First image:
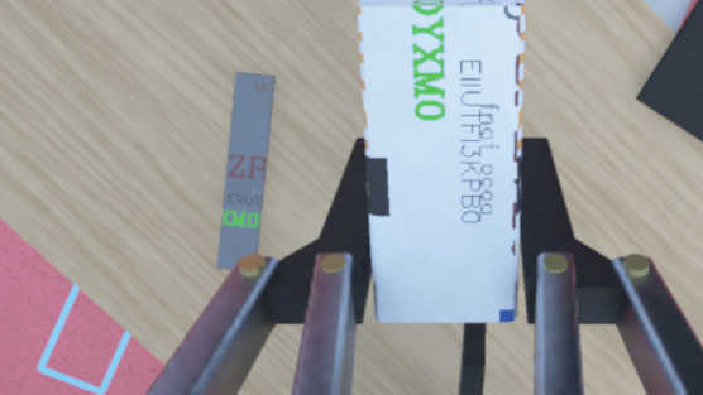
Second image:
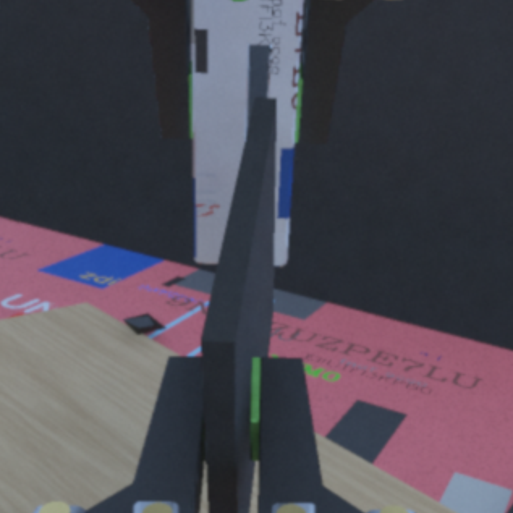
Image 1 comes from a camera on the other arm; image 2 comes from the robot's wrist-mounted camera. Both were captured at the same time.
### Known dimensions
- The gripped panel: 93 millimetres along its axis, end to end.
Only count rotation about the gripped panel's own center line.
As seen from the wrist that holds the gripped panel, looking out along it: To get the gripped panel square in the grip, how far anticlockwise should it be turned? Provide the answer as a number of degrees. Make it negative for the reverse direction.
0.0
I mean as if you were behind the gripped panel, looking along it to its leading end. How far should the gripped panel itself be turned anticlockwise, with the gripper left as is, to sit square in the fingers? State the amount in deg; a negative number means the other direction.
0.0
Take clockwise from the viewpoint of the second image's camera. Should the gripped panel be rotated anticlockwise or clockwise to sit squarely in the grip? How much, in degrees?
0.0 degrees
